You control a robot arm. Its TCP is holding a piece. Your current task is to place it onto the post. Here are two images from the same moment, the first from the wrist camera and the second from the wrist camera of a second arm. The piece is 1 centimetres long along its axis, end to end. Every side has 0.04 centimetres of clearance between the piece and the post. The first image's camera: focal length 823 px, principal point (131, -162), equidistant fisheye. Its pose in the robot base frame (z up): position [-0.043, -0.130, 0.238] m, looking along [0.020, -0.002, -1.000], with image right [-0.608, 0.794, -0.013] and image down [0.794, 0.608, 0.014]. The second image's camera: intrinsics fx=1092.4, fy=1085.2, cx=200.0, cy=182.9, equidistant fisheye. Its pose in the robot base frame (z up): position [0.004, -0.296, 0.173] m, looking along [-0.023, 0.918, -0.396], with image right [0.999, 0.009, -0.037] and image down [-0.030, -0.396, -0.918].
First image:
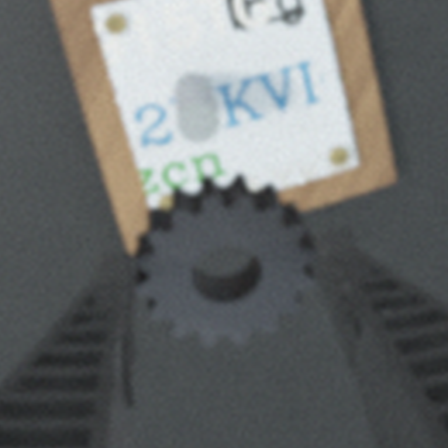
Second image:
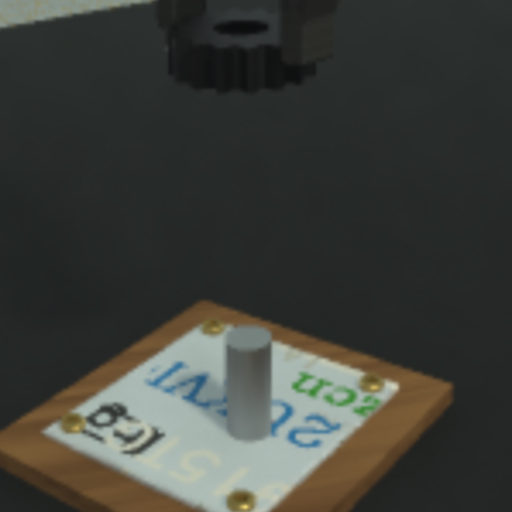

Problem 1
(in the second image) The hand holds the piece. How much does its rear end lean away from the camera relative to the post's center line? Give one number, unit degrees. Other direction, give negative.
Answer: -0.4
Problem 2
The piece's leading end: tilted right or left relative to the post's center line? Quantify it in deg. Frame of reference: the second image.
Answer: 0.1° left
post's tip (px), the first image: (198, 123)
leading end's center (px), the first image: (222, 248)
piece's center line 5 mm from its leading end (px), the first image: (224, 262)
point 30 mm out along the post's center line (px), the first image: (207, 169)
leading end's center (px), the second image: (242, 70)
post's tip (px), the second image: (248, 337)
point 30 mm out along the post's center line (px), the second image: (245, 225)
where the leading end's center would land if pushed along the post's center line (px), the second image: (248, 337)
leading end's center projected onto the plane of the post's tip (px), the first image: (198, 123)
